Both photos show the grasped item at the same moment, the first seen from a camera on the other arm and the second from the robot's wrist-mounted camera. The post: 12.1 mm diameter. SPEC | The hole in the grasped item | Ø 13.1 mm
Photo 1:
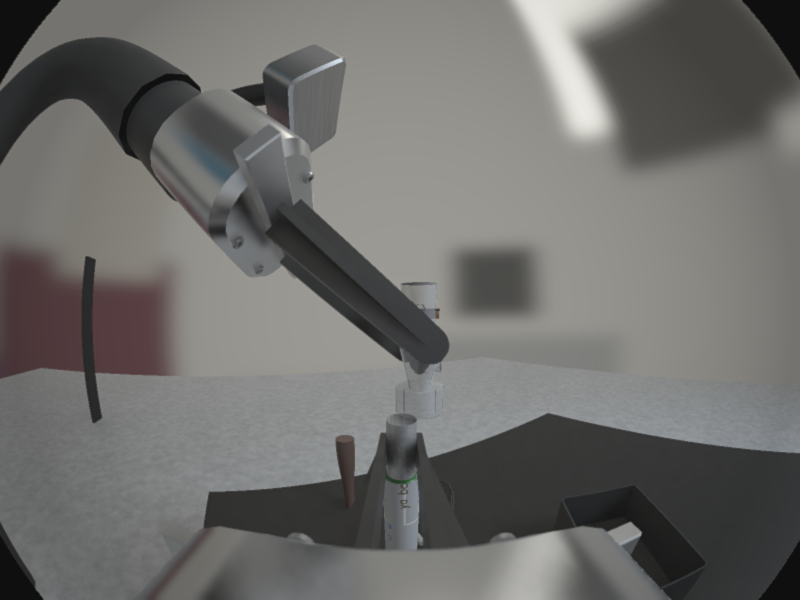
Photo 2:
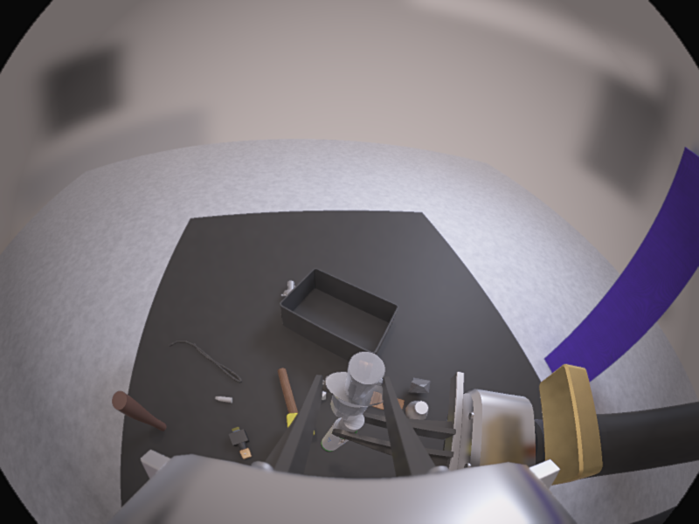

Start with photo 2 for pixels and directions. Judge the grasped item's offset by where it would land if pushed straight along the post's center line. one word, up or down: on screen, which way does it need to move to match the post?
down

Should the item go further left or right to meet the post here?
right

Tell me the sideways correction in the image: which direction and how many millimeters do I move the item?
Right, 3.6 mm

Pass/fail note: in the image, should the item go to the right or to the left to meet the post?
To the right

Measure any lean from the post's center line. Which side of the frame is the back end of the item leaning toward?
Left

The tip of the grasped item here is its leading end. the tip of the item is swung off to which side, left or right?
right

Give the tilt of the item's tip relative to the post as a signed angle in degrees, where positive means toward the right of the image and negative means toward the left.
+2.5°
